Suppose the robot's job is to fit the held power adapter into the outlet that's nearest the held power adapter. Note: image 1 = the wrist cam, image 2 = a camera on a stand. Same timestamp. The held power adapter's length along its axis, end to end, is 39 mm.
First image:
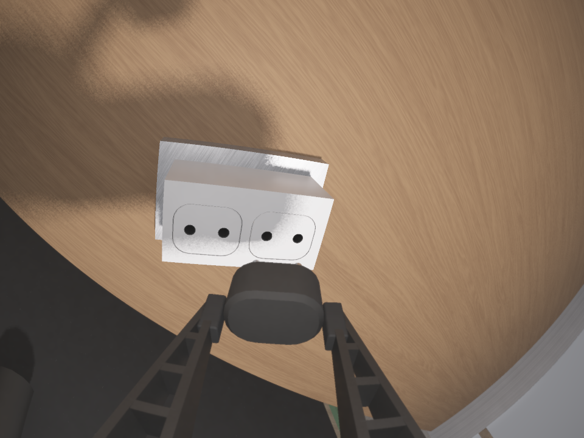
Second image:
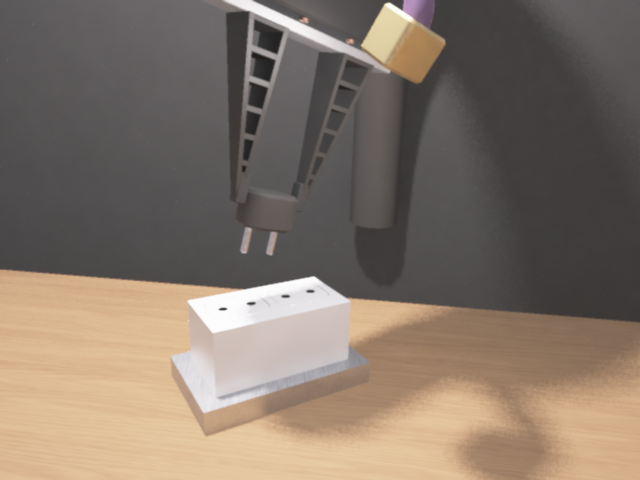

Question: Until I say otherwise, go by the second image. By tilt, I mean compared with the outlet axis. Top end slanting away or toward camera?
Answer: away
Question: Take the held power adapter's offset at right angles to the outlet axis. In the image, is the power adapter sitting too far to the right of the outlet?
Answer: Yes
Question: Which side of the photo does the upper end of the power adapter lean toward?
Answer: The right.
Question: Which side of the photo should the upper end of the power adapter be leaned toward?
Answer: The left.
